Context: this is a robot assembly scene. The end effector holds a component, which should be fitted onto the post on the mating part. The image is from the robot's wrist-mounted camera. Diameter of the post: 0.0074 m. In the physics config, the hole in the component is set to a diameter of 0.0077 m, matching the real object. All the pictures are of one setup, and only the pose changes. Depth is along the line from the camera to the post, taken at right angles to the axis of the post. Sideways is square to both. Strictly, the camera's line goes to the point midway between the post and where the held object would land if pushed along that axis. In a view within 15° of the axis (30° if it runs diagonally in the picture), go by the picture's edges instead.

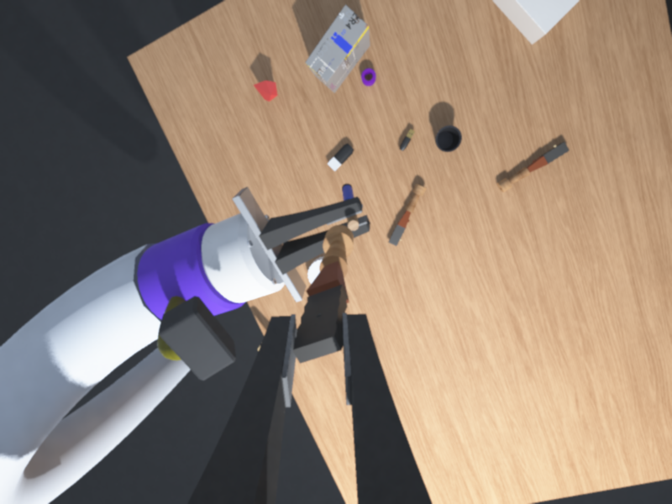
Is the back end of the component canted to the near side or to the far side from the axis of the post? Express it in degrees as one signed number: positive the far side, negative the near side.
-6

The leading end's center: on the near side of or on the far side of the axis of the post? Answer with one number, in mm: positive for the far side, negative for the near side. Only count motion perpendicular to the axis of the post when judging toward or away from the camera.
-6

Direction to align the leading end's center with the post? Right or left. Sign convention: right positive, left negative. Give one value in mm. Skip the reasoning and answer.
9

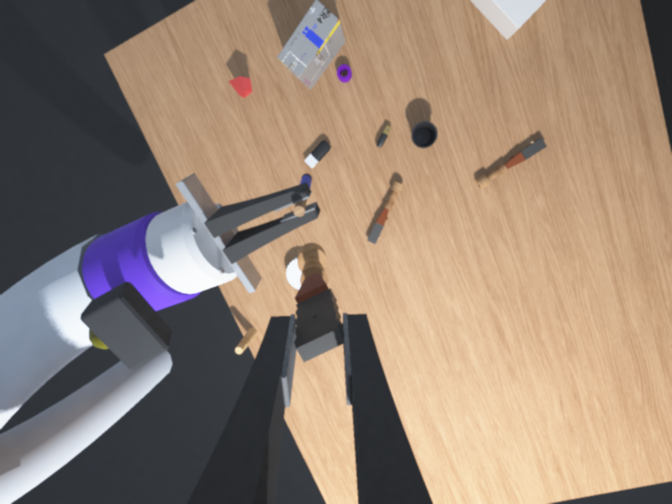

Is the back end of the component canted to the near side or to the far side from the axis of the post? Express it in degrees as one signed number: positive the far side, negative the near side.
-12

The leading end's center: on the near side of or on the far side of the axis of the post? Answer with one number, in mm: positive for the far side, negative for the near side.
15

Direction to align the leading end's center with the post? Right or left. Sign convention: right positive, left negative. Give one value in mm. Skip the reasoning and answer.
-12

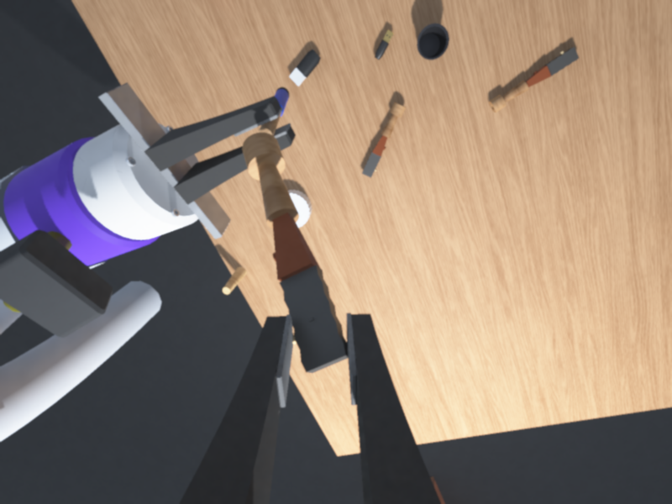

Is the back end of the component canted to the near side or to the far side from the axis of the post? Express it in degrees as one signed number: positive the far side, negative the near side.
12

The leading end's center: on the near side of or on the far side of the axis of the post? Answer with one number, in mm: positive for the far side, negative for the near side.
0

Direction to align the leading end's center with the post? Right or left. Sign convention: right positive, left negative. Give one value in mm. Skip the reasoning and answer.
0

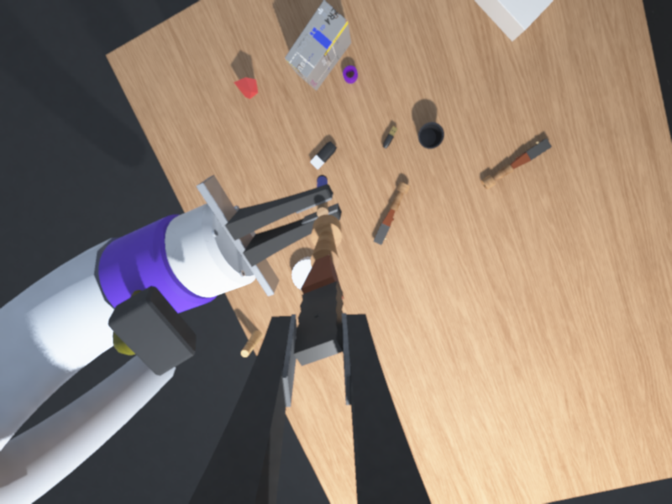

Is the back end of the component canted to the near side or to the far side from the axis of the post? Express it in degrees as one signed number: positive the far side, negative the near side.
0

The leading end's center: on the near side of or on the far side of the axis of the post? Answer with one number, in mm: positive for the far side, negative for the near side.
0

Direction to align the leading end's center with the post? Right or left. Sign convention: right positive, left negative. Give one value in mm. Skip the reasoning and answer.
-2

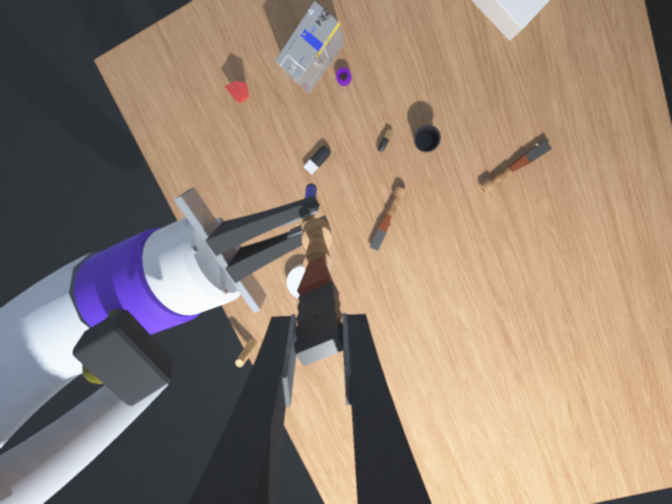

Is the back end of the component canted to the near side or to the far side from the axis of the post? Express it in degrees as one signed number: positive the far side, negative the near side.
-1

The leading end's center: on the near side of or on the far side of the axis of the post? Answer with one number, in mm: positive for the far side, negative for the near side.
-2

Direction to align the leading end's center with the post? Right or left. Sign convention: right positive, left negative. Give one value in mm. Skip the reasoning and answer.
-5

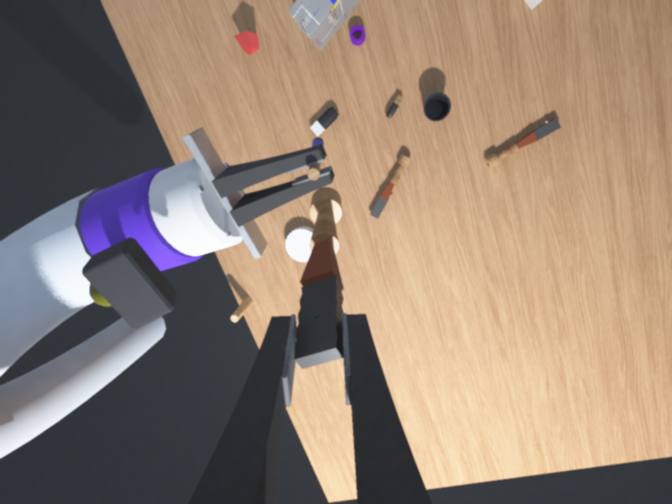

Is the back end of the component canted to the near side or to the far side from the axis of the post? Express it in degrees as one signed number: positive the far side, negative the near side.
7

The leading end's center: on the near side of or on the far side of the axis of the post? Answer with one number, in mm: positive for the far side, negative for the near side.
5

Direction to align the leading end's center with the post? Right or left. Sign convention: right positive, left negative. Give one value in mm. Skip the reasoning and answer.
-9
